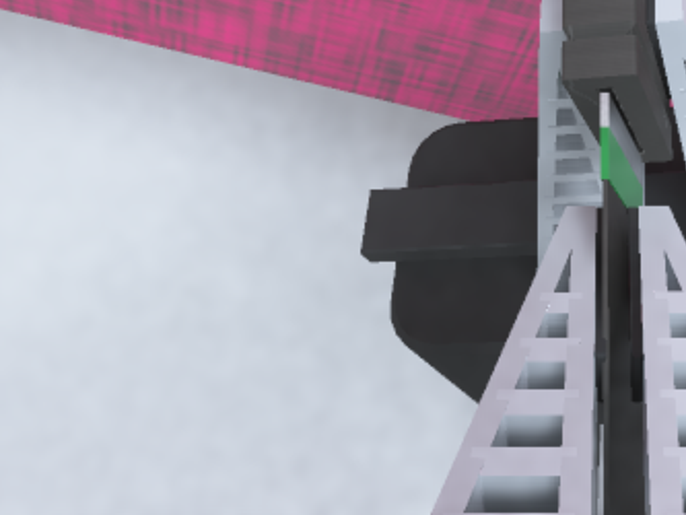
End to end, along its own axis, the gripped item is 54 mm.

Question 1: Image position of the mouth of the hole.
(622, 124)

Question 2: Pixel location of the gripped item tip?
(622, 128)

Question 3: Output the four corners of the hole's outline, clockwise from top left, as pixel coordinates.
(598, 89), (611, 88), (643, 154), (632, 154)

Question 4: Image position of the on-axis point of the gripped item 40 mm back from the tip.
(627, 488)

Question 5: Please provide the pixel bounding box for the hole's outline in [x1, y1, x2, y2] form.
[598, 88, 643, 154]

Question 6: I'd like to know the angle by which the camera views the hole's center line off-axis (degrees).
70 degrees

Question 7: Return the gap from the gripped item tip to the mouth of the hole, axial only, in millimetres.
2.7 mm

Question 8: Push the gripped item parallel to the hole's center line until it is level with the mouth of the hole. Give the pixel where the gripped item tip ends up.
(622, 108)

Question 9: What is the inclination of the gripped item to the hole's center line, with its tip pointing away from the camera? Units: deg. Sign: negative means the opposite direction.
0

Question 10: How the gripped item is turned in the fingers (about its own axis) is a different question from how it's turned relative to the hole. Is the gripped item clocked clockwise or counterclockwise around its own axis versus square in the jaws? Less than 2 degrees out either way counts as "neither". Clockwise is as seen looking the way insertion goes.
Counterclockwise

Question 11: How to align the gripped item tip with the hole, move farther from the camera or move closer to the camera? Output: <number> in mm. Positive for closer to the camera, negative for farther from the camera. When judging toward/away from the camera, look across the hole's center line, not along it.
-5.8

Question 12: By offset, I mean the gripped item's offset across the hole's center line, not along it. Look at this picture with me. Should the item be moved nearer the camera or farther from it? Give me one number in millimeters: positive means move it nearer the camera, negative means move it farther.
-5.8 mm
